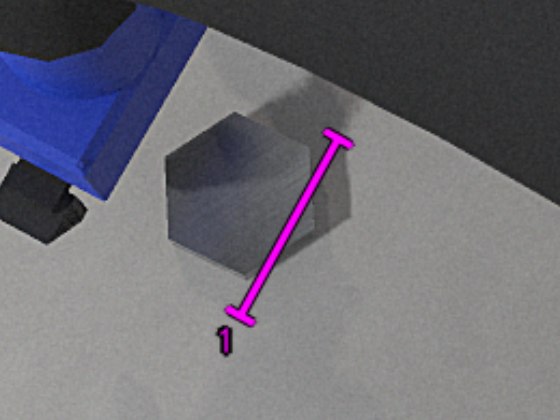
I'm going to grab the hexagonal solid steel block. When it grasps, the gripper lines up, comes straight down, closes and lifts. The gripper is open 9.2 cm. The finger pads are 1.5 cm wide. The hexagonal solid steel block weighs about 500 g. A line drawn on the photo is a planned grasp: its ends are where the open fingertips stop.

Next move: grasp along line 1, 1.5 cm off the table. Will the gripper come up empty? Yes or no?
Yes
